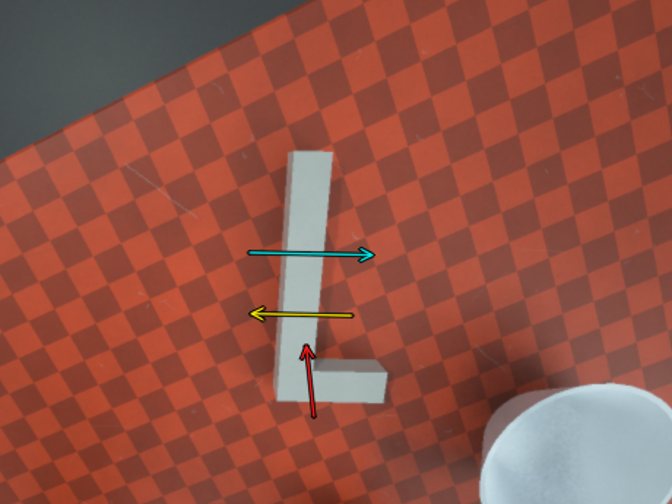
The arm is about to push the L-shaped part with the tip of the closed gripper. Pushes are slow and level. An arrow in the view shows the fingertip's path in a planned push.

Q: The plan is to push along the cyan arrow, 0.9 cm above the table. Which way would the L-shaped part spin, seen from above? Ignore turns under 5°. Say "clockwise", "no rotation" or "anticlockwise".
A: clockwise
